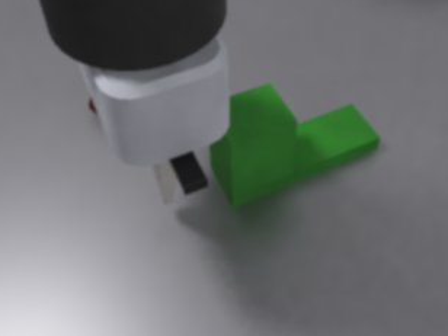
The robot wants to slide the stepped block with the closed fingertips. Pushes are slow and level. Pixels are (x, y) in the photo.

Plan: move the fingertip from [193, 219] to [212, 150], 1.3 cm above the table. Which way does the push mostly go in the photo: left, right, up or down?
up

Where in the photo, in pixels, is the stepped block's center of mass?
[269, 144]

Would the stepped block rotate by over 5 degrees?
Yes
